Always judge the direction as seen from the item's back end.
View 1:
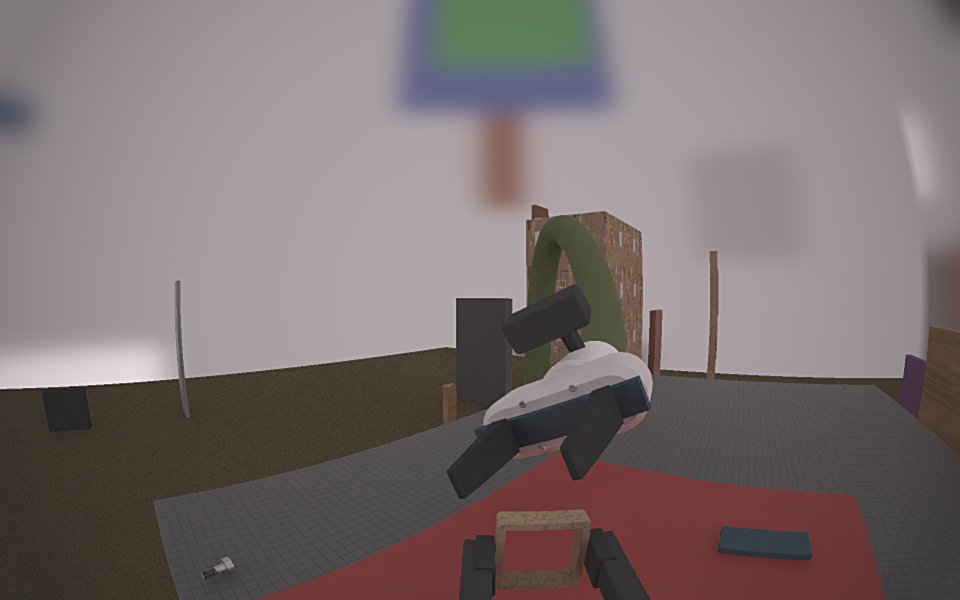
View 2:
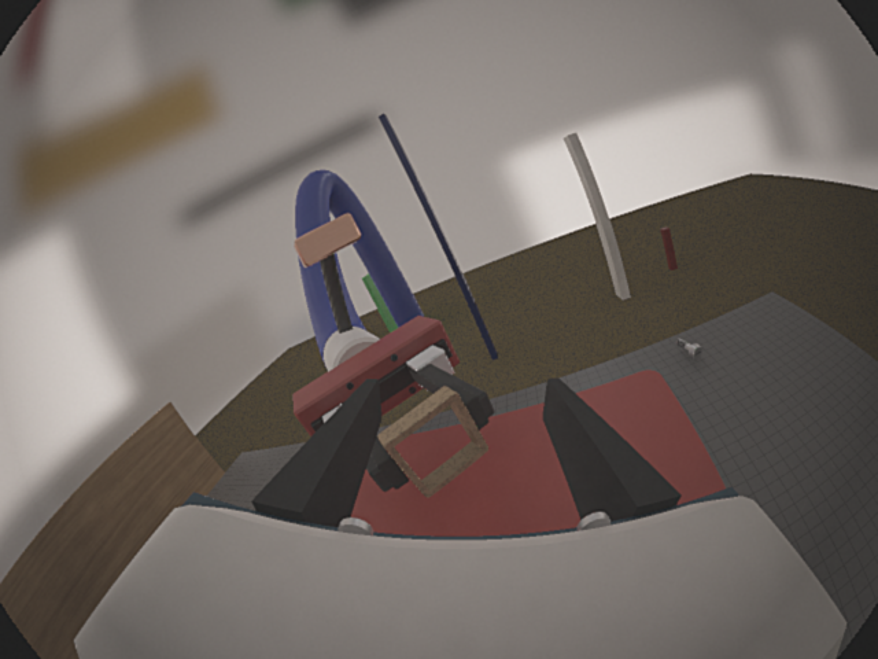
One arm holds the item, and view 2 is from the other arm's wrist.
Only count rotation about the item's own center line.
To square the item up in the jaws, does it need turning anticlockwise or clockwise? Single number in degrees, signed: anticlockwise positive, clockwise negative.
+2
